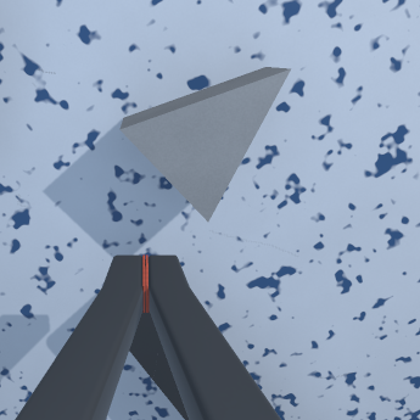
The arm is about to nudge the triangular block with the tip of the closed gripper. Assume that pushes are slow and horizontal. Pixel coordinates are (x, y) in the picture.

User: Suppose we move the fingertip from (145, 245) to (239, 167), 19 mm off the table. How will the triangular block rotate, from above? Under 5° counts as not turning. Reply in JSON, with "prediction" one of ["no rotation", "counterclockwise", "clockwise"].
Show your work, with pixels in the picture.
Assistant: In the picture, it goes mostly right.
The center of mass is at (199, 135). Projected to the push's height, it's at (202, 139).
The push's line passes below the center of mass.
Pushing right, below the center of mass, turns it counterclockwise.
Answer: {"prediction": "counterclockwise"}
